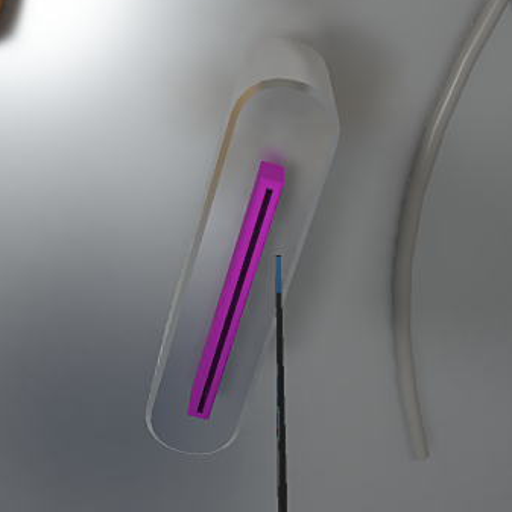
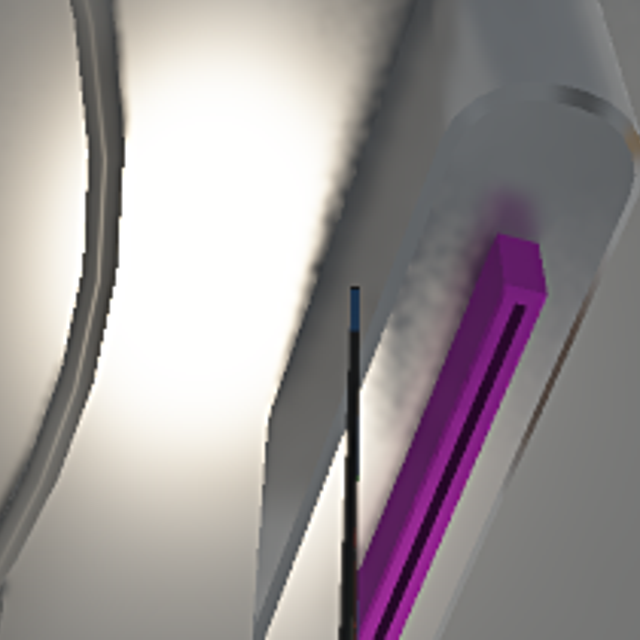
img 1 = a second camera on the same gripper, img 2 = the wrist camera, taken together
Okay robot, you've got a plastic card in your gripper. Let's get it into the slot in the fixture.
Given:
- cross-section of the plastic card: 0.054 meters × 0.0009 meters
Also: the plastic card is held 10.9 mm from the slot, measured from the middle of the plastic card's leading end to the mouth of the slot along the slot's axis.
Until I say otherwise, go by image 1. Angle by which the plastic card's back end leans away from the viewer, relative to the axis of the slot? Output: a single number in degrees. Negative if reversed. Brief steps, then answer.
Tip at [278, 362]
20 mm back along its center line: [280, 449]
If it were straight, that would be at [278, 430]
The difference has a component of 20.3 px away from the viewer
At about 4.76 px/mm, that's 20.3 / 4.76 = 4.3 mm
Its back end leans asin(4.3 / 20) = 12° that way, so its tip points toward the viewer
Answer: 12
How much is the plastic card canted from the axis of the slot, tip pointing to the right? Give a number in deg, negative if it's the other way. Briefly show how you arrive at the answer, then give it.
Tip at [278, 362]
20 mm back along its center line: [280, 449]
If it were straight, that would be at [278, 430]
The difference has a component of 3.2 px to the right
At about 5.8 px/mm, that's 3.2 / 5.8 = 0.6 mm
Its back end leans asin(0.6 / 20) = 2° that way, so its tip points to the left
Answer: -2
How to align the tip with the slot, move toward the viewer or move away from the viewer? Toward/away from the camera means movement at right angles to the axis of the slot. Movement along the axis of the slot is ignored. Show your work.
Image 1: tip at [278, 362], slot at [232, 306]
Image 2: tip at [354, 531], slot at [439, 497]
Let g be the gap along the axis, d the offset away from image 1's camera, and s the offset to the right in image 1
s ≈ 9.7 mm
In image 1 it looks 9.7 mm out along the axis: 0.52 g + 0.85 d - 0.05 s = 9.7
In image 2 it looks 2.9 mm out along the axis: 0.69 g - 0.71 d - 0.1 s = 2.9
Solving: g = 11.0 mm, d = 5.2 mm
Answer: toward
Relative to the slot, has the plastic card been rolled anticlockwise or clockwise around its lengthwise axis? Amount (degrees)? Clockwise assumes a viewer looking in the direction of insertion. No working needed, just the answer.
17° anticlockwise
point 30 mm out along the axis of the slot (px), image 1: [223, 399]
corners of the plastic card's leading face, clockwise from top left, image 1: [275, 260], [280, 260], [281, 447], [276, 447]
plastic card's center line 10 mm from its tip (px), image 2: [352, 591]
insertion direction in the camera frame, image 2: [0.01, -0.40, 0.92]
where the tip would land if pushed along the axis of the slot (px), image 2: [354, 455]
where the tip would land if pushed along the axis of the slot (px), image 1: [278, 330]
